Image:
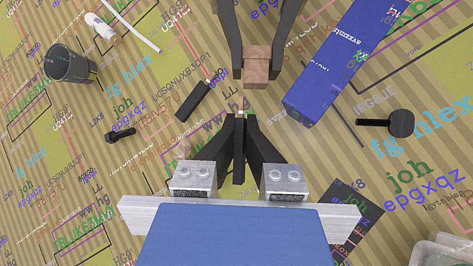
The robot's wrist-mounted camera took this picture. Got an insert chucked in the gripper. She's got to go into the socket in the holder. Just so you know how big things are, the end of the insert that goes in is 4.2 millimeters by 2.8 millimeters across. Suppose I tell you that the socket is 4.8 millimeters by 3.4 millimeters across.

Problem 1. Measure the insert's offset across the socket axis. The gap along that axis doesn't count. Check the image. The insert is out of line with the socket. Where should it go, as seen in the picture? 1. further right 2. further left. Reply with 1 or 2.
1
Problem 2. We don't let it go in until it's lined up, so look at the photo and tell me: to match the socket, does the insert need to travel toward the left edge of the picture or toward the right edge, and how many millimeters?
Toward the right edge, 8.7 mm
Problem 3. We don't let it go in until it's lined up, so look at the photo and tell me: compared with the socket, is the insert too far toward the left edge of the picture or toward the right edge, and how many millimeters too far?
Toward the left edge, 8.7 mm
